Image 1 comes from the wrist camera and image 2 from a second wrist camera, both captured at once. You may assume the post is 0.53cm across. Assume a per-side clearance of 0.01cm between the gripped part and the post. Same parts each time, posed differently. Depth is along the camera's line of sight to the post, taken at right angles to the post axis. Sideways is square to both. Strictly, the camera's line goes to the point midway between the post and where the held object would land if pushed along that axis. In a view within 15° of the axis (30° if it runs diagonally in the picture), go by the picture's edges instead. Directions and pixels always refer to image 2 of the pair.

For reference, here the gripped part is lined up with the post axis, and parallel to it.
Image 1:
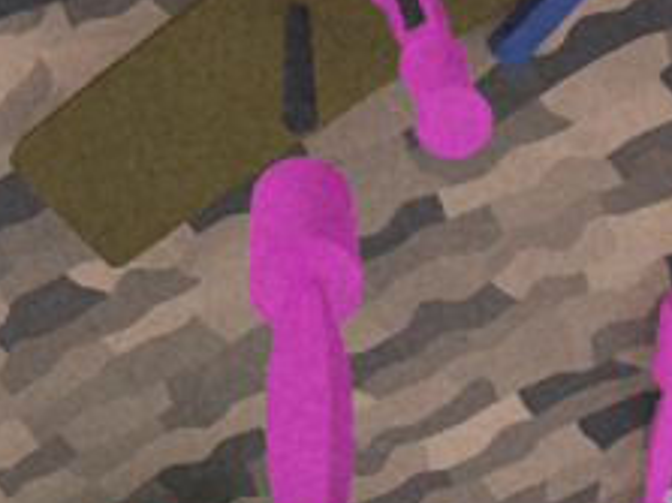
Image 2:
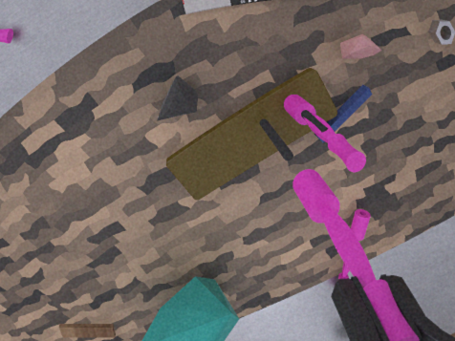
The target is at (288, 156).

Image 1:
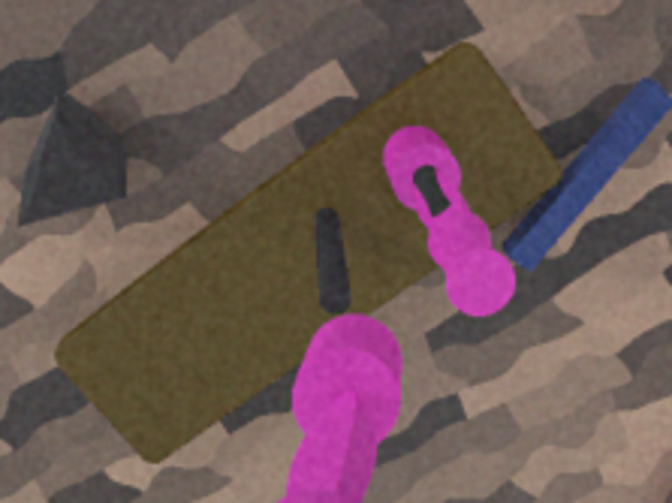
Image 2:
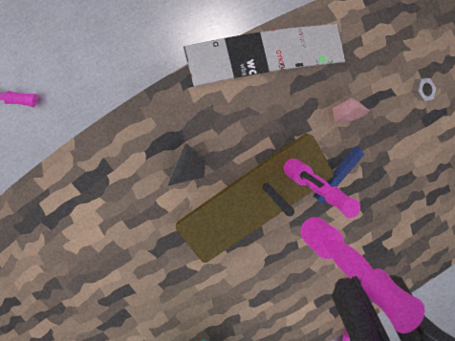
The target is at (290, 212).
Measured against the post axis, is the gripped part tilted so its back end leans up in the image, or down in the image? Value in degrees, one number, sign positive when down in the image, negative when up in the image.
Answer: -8
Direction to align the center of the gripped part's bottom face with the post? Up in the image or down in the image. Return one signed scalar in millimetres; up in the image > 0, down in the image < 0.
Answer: -1.7
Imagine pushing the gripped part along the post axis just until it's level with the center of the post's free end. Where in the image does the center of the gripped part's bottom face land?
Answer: (293, 209)
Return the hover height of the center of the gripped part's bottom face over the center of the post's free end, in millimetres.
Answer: 30.4 mm

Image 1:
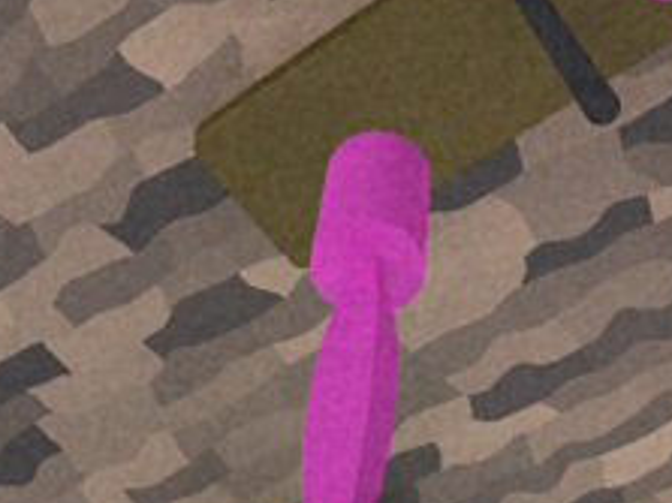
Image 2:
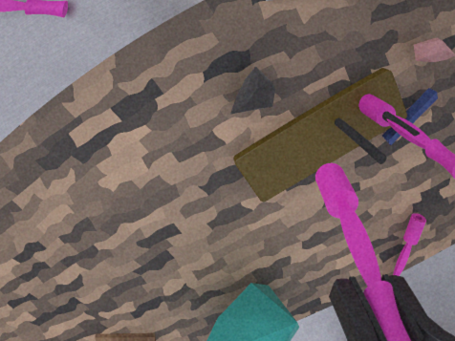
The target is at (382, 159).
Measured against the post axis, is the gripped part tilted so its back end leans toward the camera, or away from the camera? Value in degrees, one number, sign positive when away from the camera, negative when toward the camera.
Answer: -4
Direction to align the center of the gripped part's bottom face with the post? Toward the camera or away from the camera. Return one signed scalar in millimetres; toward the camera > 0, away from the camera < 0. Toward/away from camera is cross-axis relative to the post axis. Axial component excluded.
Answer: -21.2
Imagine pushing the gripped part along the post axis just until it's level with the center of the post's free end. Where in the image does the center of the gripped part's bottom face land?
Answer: (322, 167)
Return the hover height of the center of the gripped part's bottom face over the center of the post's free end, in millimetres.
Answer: 8.3 mm
